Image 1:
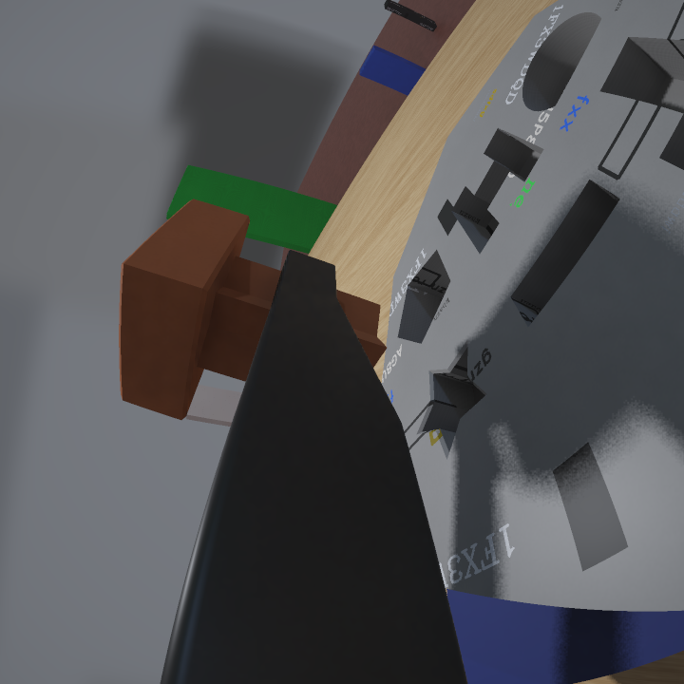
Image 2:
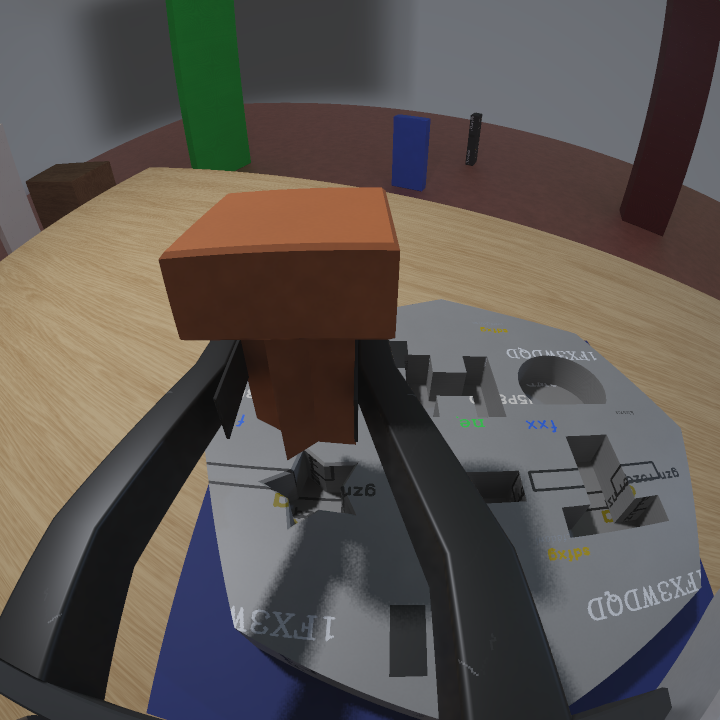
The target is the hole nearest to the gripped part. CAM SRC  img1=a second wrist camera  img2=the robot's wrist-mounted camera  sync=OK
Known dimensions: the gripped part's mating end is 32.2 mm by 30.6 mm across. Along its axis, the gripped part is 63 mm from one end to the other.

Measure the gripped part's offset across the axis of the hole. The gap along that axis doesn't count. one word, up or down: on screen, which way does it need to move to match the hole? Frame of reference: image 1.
down
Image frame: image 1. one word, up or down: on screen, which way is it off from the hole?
up
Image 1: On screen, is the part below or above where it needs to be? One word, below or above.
above
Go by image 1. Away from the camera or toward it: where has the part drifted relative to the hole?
Away from it
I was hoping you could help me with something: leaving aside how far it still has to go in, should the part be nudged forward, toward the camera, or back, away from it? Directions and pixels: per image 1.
forward
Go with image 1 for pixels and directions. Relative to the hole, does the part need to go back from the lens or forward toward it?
Forward toward the lens, 2.0 mm.
